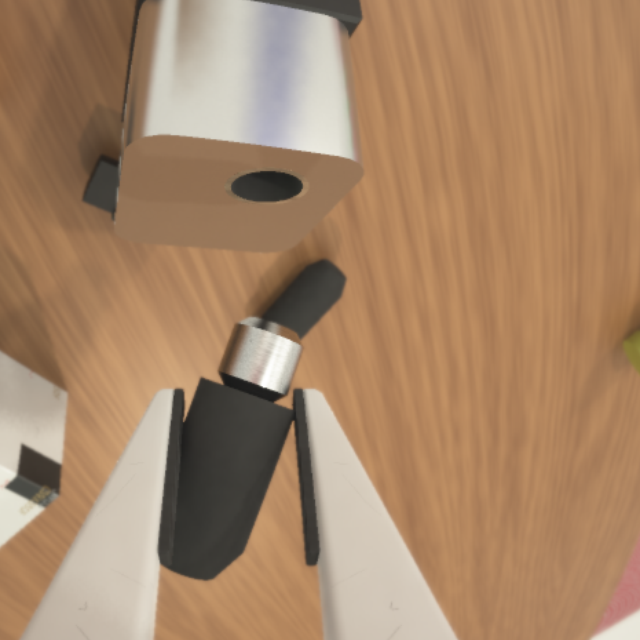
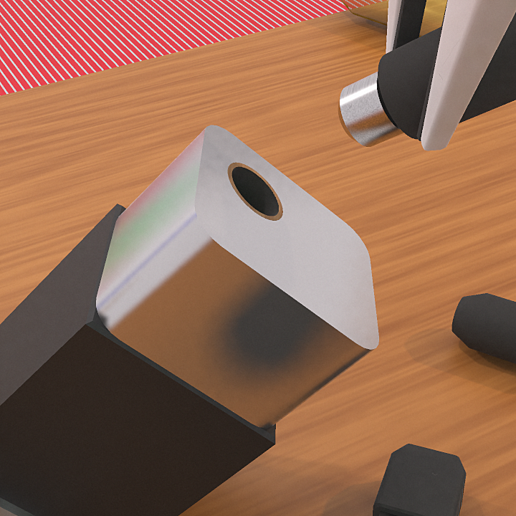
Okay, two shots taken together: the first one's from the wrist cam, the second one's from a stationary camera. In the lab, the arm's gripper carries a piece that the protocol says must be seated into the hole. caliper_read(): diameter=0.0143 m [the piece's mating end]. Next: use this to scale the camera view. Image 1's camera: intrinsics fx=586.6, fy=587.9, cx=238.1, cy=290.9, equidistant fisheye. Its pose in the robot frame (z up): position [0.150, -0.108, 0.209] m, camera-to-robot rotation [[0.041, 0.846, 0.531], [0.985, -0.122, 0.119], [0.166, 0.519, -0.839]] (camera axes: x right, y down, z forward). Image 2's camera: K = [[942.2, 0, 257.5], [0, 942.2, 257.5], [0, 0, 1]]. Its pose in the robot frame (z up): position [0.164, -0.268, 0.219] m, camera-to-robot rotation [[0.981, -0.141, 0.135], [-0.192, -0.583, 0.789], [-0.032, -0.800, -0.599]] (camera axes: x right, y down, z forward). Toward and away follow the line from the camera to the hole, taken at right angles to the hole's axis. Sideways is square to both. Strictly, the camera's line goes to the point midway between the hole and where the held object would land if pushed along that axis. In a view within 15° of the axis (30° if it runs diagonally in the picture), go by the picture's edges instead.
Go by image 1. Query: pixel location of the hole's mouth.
(267,187)
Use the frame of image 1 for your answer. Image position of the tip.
(272,326)
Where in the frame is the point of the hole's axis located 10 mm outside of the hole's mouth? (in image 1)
(267,233)
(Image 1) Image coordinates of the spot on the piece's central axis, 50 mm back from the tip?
(185,563)
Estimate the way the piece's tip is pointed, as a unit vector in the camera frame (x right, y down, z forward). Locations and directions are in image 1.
[0.34, -0.93, 0.16]
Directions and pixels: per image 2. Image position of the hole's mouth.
(255,191)
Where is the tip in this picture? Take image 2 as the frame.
(351,119)
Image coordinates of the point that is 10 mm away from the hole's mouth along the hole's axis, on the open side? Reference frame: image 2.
(284,164)
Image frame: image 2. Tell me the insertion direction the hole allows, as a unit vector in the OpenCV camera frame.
[-0.66, 0.59, 0.46]
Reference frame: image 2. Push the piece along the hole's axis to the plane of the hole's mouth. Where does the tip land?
(268,196)
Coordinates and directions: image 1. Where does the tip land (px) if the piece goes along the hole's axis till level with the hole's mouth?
(270,196)
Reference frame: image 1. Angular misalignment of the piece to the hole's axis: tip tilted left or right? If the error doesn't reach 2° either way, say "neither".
Right
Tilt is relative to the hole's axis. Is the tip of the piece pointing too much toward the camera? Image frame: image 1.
Yes
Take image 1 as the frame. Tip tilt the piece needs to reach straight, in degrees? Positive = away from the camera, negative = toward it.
+4°
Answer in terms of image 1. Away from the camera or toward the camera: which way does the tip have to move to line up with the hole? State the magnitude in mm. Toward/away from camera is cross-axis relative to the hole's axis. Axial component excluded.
Toward, 4 mm
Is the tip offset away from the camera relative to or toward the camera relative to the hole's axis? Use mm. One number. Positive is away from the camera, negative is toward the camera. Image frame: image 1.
4
